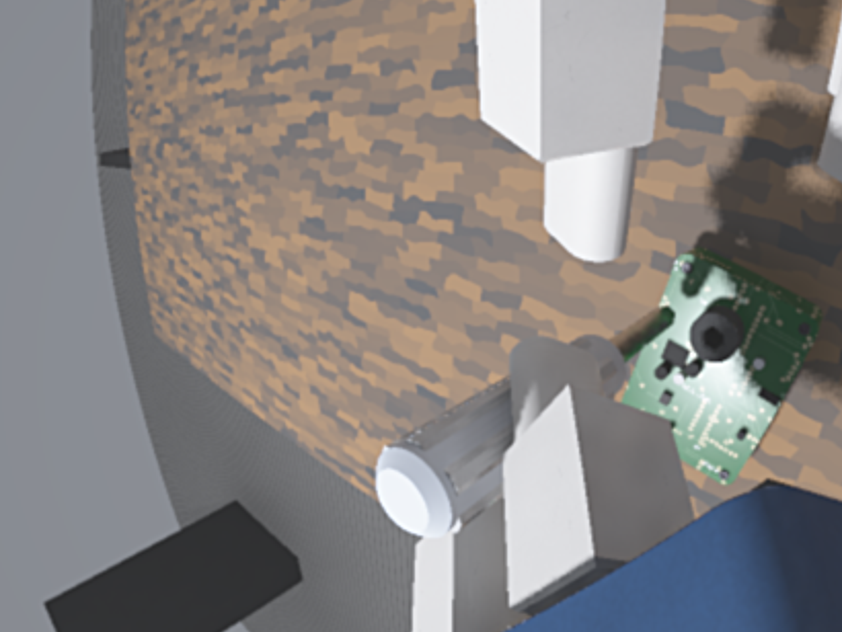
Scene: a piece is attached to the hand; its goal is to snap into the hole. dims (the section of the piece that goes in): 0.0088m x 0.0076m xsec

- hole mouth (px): (713, 338)
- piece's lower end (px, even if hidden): (666, 315)
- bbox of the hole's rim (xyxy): [702, 327, 723, 350]
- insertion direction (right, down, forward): [0.63, -0.33, 0.70]
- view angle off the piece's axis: 25 deg
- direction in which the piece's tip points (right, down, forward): [0.63, -0.33, 0.70]
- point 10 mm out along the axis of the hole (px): (705, 346)
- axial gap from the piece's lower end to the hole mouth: 6 mm
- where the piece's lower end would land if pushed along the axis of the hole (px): (671, 311)
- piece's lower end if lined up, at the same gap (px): (708, 343)

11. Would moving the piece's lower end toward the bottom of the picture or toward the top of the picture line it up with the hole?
down

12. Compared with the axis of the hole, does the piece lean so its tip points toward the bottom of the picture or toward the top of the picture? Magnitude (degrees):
0 deg

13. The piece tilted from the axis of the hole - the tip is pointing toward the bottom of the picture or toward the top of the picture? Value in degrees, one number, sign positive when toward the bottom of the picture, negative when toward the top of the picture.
0

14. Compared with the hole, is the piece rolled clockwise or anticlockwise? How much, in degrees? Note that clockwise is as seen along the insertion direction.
clockwise, 20 deg
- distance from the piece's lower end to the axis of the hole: 19 mm
